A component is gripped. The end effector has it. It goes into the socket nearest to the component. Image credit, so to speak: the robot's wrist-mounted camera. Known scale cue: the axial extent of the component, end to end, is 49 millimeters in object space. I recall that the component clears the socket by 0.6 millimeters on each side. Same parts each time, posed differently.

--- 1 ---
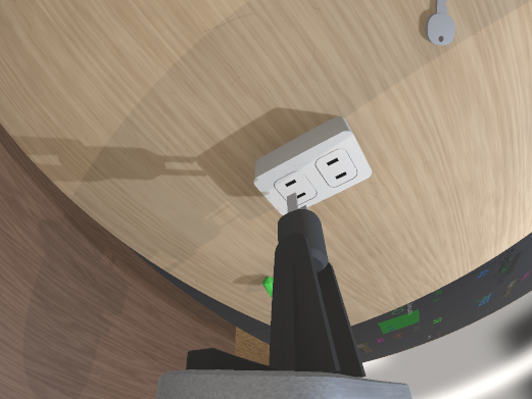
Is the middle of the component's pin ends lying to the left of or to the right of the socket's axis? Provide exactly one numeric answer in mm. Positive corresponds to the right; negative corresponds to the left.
0.0

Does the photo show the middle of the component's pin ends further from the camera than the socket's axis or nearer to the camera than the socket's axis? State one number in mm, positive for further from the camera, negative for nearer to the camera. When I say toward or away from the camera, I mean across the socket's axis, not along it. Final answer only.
0.0

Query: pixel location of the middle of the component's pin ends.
(296, 201)

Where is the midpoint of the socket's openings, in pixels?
(295, 189)

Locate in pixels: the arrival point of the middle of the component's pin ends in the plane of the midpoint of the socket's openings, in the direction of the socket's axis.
(295, 189)

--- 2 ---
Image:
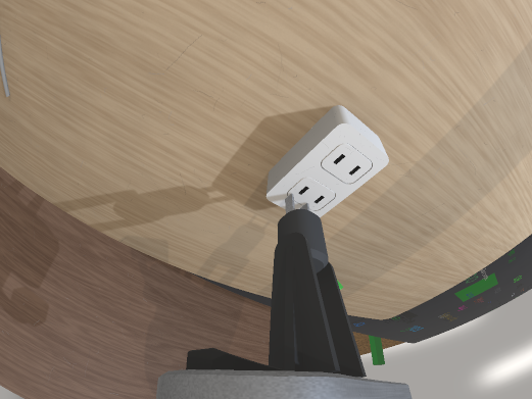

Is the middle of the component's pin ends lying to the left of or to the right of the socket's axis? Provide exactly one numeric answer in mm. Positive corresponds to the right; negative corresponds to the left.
-9.2

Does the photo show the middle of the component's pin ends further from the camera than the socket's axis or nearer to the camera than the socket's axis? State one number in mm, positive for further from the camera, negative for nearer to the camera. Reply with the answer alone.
+4.2

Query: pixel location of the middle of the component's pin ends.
(296, 201)

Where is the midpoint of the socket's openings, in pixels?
(311, 195)

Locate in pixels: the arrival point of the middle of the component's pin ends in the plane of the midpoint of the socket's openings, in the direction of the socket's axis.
(296, 200)

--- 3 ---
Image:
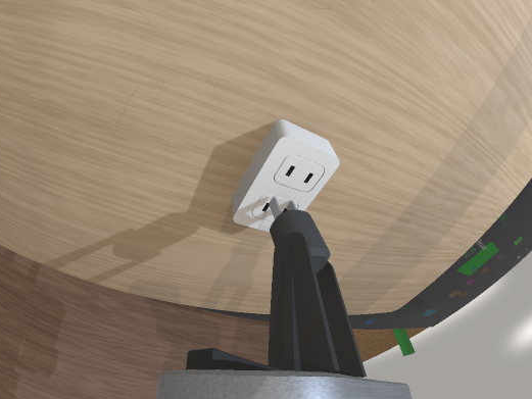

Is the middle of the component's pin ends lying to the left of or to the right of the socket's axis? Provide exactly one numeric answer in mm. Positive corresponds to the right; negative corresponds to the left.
+4.5

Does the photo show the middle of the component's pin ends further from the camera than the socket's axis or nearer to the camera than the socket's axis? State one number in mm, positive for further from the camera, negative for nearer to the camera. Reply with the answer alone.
-7.0

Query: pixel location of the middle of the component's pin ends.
(280, 202)

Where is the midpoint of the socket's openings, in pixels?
(275, 210)

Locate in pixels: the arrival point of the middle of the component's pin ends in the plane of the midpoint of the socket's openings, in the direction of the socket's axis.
(280, 200)

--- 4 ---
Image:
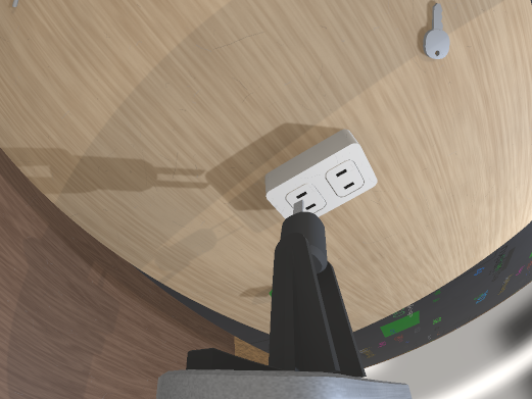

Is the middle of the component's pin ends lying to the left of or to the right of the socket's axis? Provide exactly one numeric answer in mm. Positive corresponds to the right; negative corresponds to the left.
-2.8

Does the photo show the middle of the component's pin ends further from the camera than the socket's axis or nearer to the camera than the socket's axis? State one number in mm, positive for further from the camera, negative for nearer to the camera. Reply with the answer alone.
-3.8

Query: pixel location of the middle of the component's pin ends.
(303, 209)

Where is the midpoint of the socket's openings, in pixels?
(306, 201)

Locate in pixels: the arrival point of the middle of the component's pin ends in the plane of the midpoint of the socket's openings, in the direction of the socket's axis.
(301, 198)

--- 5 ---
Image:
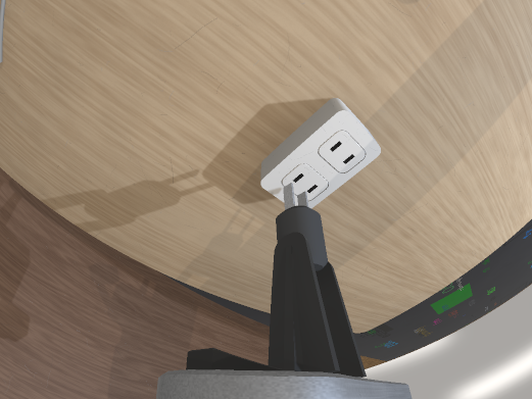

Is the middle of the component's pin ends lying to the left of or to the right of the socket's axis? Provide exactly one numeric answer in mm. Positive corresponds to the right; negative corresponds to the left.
-6.8

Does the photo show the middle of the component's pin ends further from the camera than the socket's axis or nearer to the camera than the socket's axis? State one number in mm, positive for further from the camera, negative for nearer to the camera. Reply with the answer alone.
-3.2

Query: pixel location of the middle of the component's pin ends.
(295, 189)

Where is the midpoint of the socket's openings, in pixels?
(305, 183)

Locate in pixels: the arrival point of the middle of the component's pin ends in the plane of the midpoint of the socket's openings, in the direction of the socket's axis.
(293, 181)

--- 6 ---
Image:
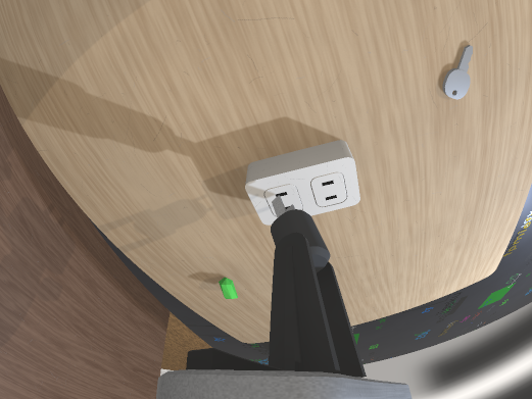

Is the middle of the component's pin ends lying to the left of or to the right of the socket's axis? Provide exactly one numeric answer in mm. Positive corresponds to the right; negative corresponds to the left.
-1.0

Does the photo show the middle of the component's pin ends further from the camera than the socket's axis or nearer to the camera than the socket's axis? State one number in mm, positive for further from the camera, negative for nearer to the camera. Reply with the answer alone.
-5.3

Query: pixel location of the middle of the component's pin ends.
(282, 203)

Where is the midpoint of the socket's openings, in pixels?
(284, 201)

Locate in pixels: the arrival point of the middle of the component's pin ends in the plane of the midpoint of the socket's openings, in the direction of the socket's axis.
(282, 195)

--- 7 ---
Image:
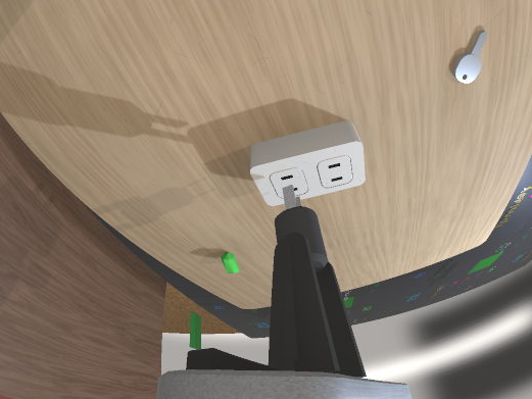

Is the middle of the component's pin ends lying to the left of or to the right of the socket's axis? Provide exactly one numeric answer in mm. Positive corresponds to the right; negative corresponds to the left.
+0.4

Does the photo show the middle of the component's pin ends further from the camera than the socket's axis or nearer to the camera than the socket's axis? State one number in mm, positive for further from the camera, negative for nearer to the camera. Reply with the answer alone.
-4.8

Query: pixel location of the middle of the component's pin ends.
(291, 192)

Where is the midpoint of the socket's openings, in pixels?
(289, 183)

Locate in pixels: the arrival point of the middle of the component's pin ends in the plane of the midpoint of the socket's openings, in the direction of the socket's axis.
(289, 178)
